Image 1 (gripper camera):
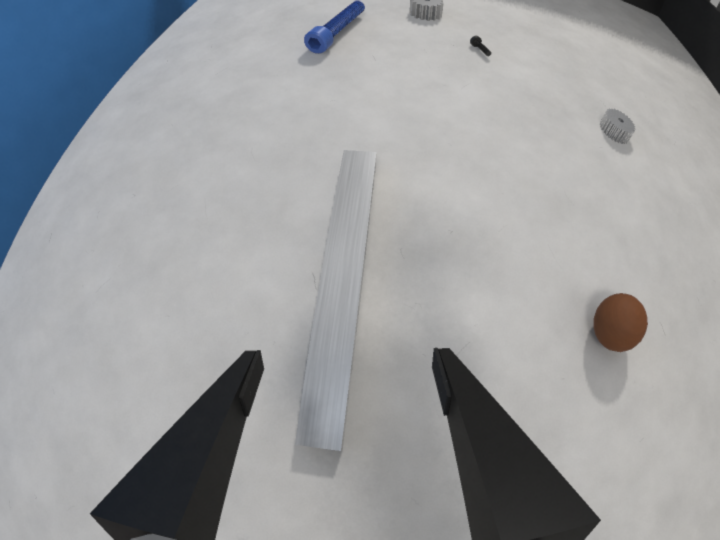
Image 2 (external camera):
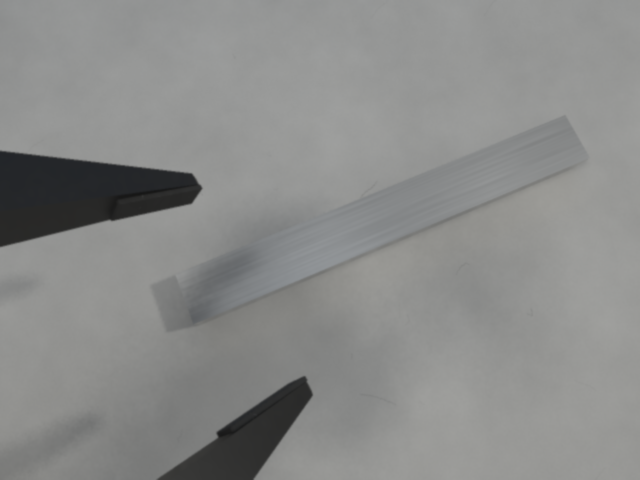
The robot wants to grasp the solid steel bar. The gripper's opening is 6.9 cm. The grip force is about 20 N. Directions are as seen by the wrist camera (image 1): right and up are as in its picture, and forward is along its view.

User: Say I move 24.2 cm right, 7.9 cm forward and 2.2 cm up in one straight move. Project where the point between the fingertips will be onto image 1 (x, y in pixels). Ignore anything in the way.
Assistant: (662, 288)

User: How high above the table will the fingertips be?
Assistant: 2.3 cm

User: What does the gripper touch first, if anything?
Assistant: The ball

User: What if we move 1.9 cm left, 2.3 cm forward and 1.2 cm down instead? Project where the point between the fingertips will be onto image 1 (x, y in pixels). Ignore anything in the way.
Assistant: (308, 372)

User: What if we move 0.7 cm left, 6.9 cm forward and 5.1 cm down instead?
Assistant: (339, 412)

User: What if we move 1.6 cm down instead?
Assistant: (347, 397)

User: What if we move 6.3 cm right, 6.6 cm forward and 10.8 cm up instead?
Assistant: (455, 149)

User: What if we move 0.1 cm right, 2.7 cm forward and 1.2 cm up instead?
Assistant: (350, 321)

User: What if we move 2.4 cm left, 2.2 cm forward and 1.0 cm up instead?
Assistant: (295, 325)

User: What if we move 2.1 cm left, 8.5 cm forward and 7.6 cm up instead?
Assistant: (317, 206)

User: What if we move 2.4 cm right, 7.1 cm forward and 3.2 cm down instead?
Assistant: (391, 383)
